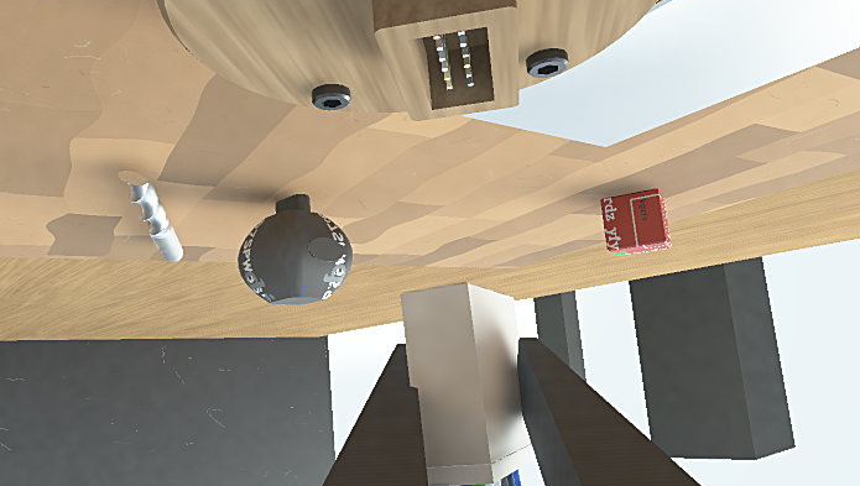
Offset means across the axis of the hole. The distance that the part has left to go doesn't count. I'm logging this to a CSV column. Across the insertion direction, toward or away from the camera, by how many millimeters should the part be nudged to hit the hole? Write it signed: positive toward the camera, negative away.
4.8
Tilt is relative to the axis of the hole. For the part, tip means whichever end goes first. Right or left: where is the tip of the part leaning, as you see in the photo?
left
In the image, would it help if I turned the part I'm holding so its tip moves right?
Yes
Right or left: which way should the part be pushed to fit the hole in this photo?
It should be pushed to the right.
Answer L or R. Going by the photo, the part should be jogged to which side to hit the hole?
R
